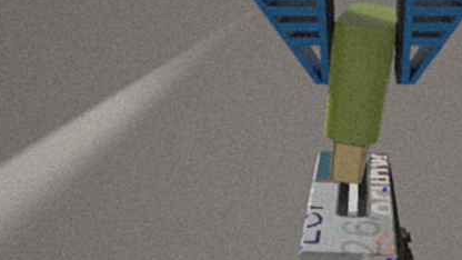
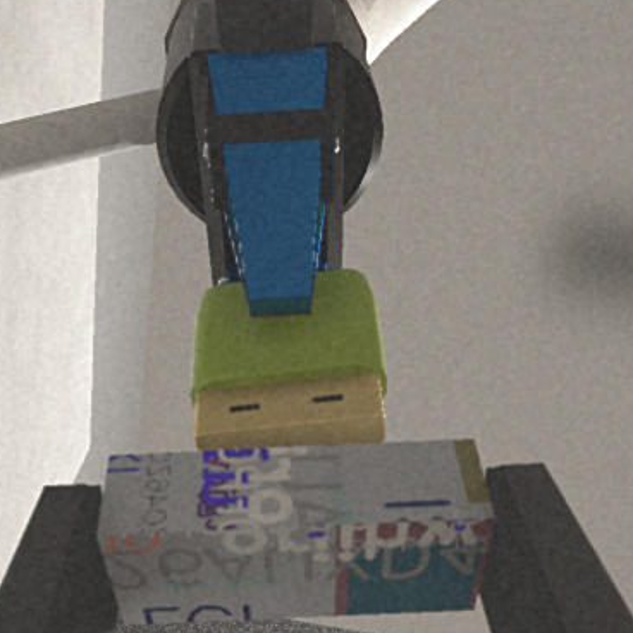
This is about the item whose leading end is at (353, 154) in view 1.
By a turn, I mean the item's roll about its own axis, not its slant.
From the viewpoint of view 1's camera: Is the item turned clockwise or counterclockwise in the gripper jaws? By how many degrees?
6.2 degrees clockwise
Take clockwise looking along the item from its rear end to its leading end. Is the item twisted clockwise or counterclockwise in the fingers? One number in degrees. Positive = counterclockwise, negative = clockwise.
-6.2
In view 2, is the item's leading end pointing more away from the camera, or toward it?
toward
